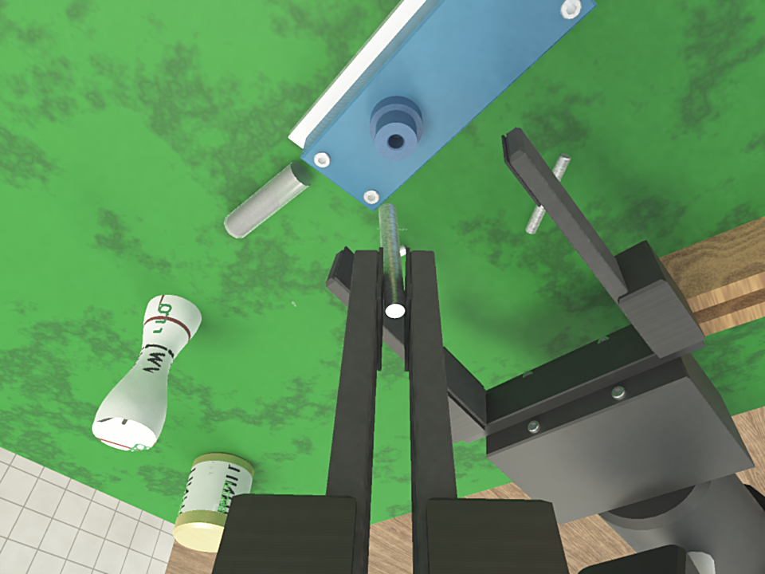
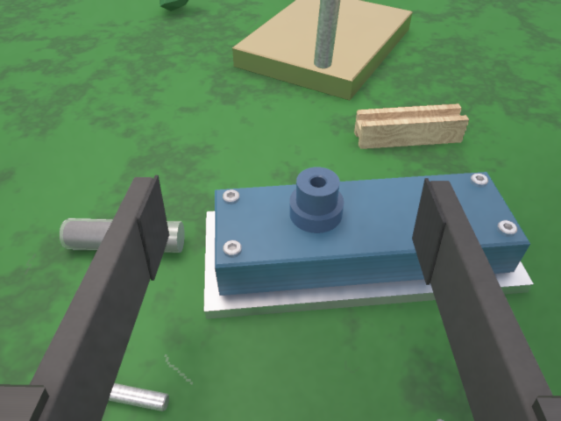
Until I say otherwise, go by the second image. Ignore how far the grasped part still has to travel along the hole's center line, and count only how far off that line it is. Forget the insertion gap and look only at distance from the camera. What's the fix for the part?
Move it toward the camera.
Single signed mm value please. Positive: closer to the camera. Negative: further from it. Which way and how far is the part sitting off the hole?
-2
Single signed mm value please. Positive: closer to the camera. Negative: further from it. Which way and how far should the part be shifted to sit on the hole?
2
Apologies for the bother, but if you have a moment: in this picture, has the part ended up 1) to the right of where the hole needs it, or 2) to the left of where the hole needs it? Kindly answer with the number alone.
2
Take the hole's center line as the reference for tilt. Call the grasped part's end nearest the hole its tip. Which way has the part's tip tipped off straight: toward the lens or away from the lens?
Away from the lens, by 2°.
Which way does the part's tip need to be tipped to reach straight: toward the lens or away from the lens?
Toward the lens, by 2°.
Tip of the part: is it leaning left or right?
Left.
